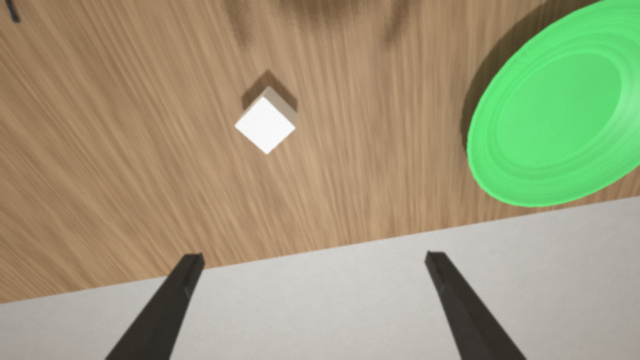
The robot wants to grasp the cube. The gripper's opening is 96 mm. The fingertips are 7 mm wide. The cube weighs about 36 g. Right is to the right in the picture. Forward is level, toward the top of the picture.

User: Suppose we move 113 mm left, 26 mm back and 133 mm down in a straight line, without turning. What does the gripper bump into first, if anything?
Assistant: Nothing
